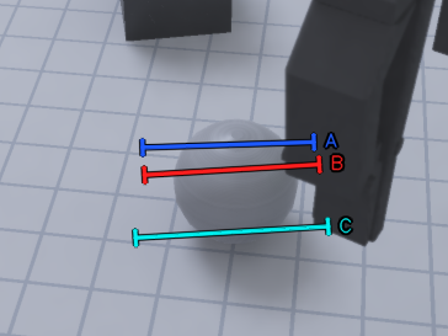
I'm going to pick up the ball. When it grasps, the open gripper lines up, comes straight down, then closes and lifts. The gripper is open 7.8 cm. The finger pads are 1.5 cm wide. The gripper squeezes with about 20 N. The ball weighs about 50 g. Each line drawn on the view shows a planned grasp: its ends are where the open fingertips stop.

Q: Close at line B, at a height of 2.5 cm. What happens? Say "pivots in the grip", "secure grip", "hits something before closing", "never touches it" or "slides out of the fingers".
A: secure grip
